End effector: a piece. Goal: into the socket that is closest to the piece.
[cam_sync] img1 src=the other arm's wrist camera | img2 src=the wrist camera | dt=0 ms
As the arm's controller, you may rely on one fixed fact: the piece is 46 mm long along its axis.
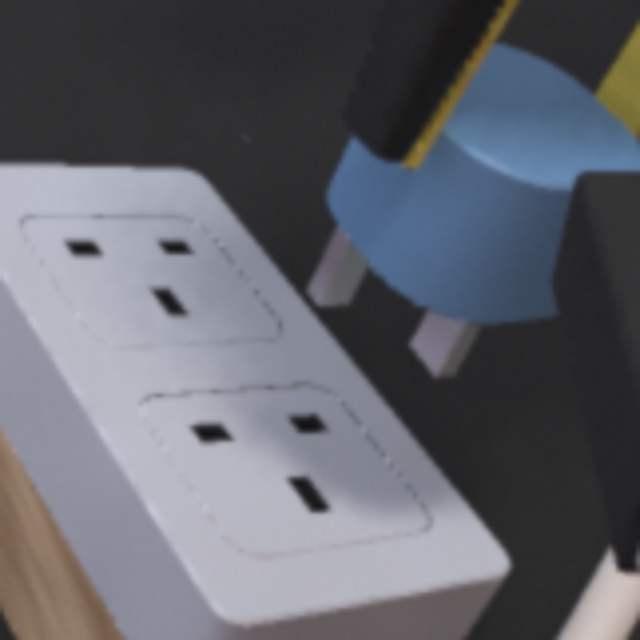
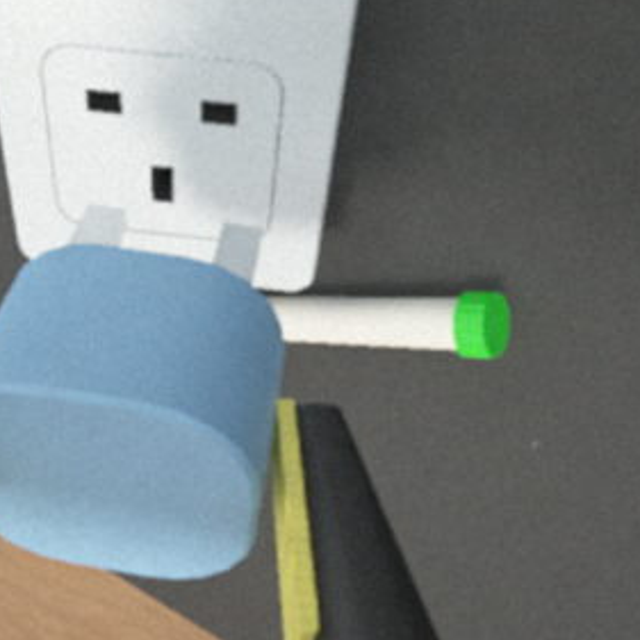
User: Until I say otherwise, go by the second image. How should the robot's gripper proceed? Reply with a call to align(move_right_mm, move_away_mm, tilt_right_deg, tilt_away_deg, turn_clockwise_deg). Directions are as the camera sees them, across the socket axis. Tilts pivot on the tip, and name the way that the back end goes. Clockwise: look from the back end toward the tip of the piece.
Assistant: align(-8.4, -0.6, 2, -2, 0)

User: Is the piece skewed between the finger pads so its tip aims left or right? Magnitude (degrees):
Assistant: right, 11°
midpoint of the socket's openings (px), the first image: (287, 464)
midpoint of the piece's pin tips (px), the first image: (406, 332)
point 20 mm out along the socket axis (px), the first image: (333, 379)
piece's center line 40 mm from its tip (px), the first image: (507, 139)
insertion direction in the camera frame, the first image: [-0.36, 0.81, 0.46]
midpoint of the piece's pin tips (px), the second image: (175, 268)
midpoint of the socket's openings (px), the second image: (161, 152)
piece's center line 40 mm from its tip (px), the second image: (111, 458)
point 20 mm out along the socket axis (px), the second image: (142, 209)
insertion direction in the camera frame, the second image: [0.11, -0.68, 0.73]
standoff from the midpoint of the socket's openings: 32.3 mm
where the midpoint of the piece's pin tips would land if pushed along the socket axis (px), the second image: (201, 168)
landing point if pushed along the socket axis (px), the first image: (330, 471)

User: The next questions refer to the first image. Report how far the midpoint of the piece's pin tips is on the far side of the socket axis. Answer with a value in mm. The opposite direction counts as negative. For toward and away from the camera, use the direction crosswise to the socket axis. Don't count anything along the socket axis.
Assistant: 4.5

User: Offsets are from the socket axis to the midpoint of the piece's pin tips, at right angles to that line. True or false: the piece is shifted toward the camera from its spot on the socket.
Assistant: False
